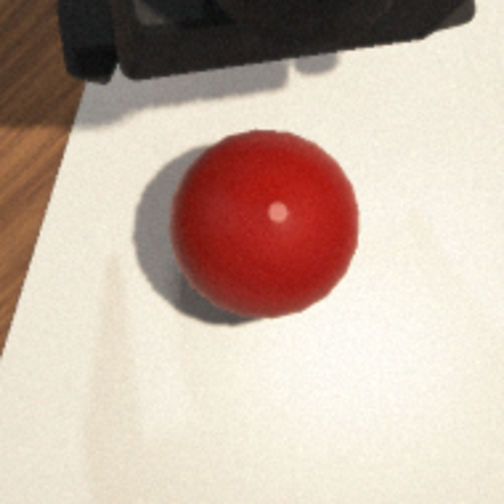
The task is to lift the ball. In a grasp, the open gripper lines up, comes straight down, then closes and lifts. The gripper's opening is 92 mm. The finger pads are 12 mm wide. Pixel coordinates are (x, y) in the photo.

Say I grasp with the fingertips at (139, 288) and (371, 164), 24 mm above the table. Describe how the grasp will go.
It's held firmly, and lifts cleanly.
